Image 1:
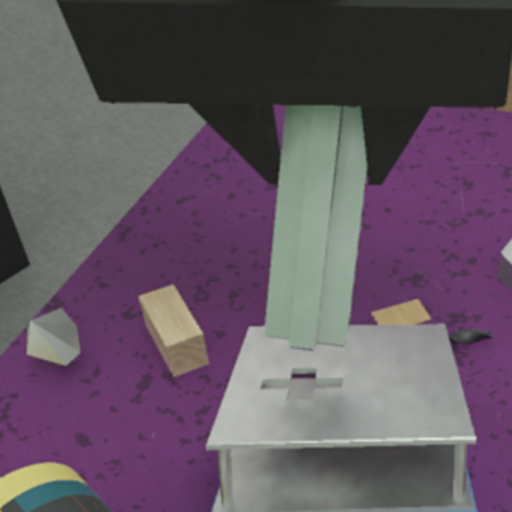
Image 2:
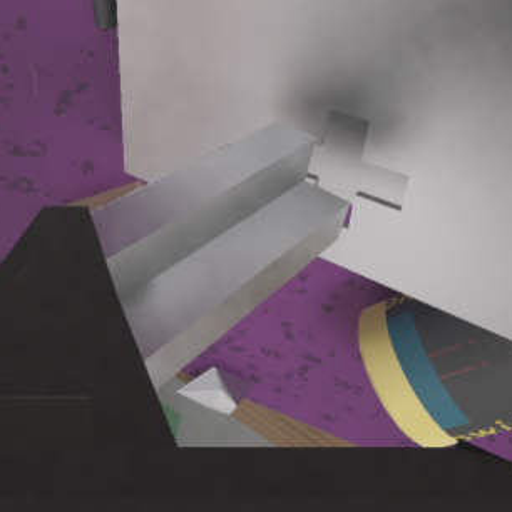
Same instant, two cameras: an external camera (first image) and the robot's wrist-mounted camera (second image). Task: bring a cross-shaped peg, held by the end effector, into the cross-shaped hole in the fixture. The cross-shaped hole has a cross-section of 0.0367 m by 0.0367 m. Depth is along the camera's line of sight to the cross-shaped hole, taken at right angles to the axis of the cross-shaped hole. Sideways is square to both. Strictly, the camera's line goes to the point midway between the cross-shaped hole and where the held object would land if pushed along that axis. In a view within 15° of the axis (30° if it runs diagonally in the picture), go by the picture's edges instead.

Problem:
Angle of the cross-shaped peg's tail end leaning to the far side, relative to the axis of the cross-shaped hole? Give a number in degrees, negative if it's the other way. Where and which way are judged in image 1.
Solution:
+4
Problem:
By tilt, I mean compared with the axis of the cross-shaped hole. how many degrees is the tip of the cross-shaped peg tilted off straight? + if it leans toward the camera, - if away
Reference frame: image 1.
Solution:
+4°
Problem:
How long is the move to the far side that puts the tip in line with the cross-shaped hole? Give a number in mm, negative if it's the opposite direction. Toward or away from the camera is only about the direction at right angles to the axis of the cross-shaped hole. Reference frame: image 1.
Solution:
-7.2
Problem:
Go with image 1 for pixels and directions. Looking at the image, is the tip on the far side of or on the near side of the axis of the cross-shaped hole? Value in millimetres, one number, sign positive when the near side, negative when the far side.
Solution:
-7.2
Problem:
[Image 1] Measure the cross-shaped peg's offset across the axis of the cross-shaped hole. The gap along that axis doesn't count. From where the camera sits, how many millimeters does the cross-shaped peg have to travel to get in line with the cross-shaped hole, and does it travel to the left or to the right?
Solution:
2.7 mm, to the left
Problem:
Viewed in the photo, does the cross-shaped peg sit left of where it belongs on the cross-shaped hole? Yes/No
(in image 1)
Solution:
No
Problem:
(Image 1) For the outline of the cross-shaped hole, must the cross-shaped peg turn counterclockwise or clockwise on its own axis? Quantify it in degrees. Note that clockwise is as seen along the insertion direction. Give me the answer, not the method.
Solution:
Counterclockwise, 4°
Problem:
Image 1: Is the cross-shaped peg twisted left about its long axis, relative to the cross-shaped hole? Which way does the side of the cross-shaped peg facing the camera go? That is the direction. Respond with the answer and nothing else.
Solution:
Yes
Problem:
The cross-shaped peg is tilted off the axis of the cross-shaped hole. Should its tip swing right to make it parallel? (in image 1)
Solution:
Yes
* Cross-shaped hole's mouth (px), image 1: (302,383)
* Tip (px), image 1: (306,339)
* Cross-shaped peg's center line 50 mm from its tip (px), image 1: (317,230)
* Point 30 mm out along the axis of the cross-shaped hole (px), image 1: (299,320)
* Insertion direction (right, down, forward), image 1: [-0.01, 0.93, 0.36]
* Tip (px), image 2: (283,187)
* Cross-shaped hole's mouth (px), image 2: (337,170)
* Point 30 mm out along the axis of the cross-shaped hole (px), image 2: (288,226)
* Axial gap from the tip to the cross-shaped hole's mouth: 18.5 mm
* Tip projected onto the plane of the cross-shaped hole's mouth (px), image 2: (313,156)
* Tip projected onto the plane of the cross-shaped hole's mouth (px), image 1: (307,377)
